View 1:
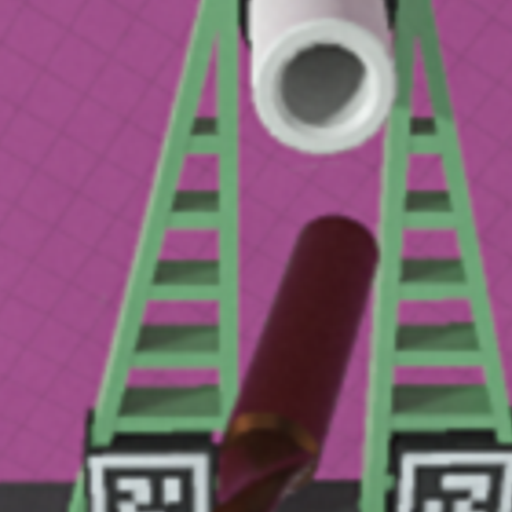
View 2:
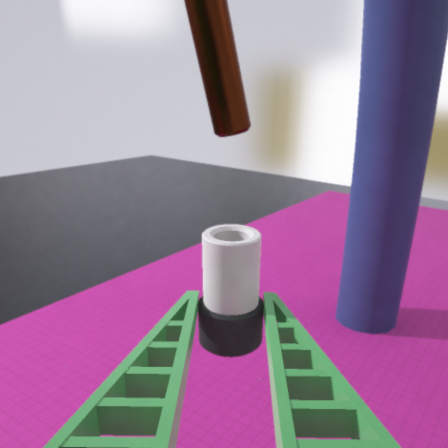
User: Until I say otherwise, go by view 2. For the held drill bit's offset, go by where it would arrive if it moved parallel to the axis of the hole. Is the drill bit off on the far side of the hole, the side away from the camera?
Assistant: No

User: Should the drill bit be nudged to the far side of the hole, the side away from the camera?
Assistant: Yes

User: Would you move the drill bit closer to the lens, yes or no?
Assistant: No

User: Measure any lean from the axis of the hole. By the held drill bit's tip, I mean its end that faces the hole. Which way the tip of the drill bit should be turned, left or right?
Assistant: It should be turned to the left.

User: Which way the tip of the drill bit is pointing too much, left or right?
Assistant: It points too much to the right.

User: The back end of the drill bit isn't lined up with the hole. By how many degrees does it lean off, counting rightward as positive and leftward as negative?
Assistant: -13°
